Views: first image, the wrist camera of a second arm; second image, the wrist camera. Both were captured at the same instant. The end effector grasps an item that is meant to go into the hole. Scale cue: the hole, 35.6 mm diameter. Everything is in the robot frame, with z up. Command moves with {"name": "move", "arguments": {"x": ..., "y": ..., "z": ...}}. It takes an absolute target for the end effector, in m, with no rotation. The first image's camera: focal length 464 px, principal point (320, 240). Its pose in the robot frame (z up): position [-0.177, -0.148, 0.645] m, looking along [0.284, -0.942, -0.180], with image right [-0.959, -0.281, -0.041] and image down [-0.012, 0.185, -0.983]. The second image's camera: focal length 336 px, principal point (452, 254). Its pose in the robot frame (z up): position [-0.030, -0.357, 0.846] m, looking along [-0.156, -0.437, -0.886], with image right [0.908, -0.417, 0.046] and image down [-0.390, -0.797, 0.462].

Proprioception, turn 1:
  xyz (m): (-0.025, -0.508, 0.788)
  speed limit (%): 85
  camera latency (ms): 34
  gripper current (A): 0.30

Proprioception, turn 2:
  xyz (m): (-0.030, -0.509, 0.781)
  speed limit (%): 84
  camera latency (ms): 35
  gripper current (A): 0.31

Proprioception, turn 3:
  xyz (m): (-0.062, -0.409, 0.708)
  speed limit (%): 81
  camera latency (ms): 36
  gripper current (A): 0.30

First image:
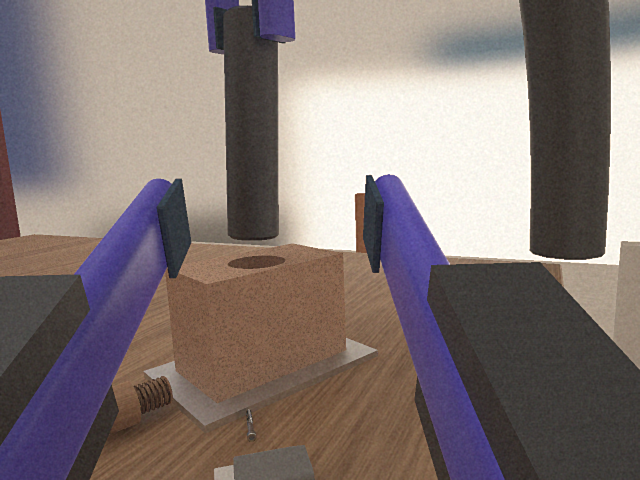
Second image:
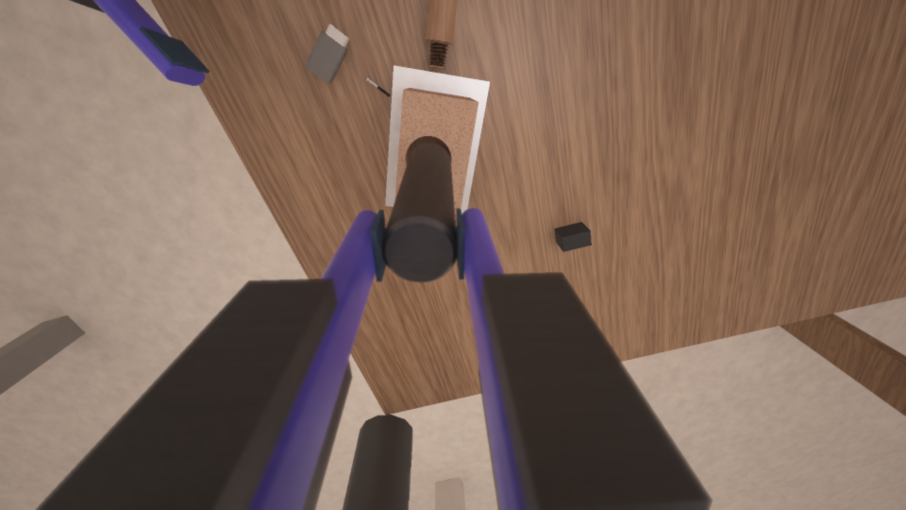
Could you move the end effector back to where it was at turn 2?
{"name": "move", "arguments": {"x": -0.030, "y": -0.509, "z": 0.781}}
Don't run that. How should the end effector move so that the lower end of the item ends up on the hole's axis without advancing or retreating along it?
{"name": "move", "arguments": {"x": -0.063, "y": -0.409, "z": 0.708}}
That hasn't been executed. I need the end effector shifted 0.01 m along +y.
{"name": "move", "arguments": {"x": -0.062, "y": -0.399, "z": 0.708}}
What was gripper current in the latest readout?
0.30 A
